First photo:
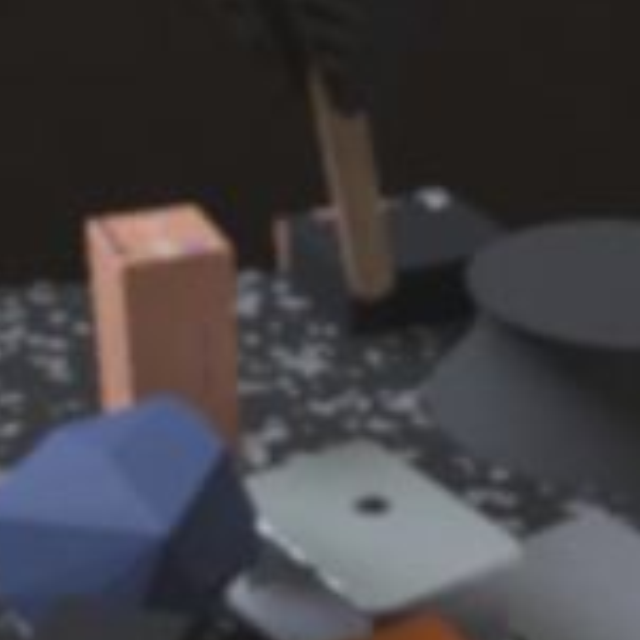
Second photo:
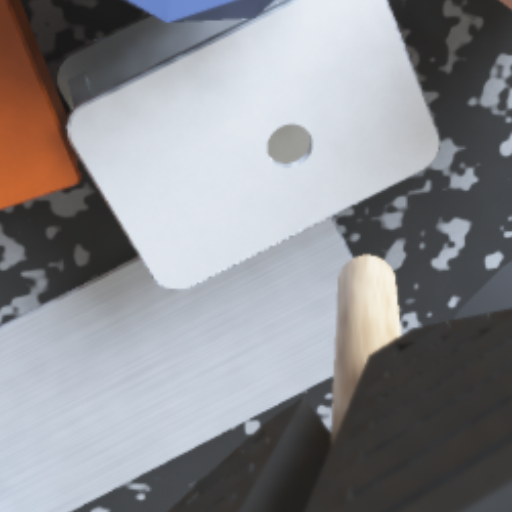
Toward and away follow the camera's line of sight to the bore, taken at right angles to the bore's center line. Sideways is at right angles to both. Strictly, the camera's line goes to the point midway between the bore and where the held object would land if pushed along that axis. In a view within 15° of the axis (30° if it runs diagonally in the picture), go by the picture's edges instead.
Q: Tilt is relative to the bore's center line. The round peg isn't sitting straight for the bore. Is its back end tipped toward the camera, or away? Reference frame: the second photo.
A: Toward

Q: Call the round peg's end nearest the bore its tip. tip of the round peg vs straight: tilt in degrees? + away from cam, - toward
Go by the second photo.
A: +18°

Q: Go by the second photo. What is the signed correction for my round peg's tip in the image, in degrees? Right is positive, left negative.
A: -9°

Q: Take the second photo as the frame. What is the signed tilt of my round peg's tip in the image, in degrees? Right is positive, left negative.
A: 9°

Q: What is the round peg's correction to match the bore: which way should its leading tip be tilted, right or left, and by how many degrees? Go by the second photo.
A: Left, 9 degrees

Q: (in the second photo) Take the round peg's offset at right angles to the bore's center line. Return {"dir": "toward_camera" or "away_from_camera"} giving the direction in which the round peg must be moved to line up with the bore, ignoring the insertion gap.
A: {"dir": "away_from_camera"}

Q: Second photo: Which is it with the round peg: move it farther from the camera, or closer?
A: Move it farther from the camera, 0.7 mm.
